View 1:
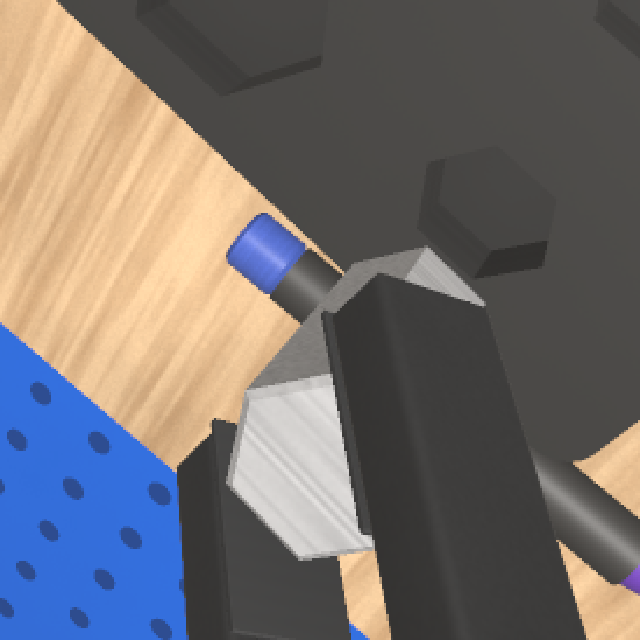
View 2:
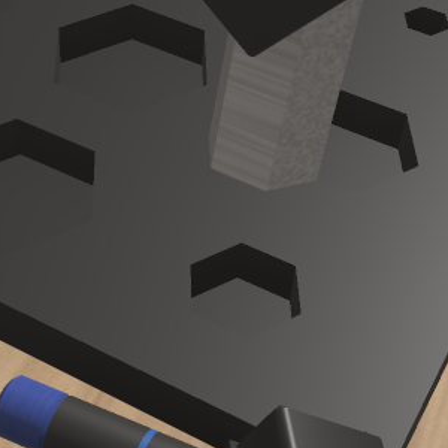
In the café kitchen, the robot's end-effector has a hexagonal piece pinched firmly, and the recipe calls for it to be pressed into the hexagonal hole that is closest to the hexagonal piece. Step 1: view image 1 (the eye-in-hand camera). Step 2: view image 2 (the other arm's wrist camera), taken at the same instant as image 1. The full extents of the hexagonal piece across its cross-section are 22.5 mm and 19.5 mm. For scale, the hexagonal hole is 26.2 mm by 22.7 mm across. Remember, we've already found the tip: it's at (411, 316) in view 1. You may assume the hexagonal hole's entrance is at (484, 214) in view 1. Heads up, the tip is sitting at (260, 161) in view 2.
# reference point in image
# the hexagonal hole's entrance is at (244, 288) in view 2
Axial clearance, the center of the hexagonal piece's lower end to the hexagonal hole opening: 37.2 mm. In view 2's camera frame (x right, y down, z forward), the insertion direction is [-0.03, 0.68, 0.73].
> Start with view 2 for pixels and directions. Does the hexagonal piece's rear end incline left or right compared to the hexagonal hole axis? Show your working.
Tip at (260, 161)
20 mm back along its center line: (282, 66)
If it were straight, that would be at (271, 78)
The difference has a component of 9.4 px right
At about 5.75 px/mm, that's 9.4 / 5.75 = 1.6 mm
Its rear end leans asin(1.6 / 20) = 5° that way, so its tip points left
So: Right
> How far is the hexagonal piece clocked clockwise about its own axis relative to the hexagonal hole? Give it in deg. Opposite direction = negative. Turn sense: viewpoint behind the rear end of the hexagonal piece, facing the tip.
2
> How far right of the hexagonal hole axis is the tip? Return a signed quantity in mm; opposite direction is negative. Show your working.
Tip at (260, 161), hexagonal hole at (244, 288)
Gap along the axis ≈ 37.2 mm
Pushed straight in, it lands at (244, 288)
Its miss has a component of 0.2 px right
Scale that way ≈ 4.76 px/mm
Offset = 0.2 / 4.76 = 0.0 mm
So: 0.0
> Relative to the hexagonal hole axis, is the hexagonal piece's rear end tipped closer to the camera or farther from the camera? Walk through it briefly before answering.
If it were straight, the hexagonal piece would be seen about 46° from end-on
It's seen about 59° from end-on
Its rear end leans 59 - 46 = 13° farther from the camera, so its tip points closer to the camera
So: Farther
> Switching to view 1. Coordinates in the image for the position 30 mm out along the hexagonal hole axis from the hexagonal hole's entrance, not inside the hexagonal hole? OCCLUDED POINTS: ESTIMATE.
(427, 293)
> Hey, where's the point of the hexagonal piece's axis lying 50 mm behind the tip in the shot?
(319, 468)
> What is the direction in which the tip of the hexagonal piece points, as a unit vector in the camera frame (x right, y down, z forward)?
[0.33, -0.15, 0.93]
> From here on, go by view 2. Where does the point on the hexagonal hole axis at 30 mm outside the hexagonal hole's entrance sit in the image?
(257, 188)
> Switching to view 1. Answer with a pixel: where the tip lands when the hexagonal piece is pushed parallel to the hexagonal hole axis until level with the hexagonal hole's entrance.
(484, 214)
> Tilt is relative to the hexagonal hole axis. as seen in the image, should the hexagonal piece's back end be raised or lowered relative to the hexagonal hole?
it should be lowered.
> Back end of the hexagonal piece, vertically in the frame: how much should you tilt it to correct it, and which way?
11°, down
